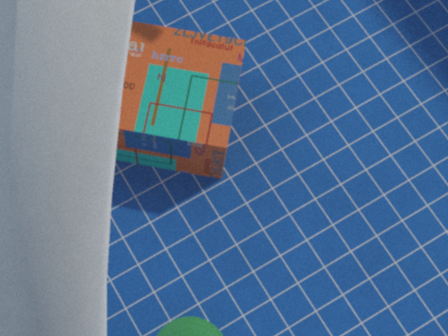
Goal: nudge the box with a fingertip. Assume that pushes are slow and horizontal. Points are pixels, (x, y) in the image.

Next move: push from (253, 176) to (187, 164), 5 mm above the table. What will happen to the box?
It slides, and turns clockwise by about 30° (seen from above).
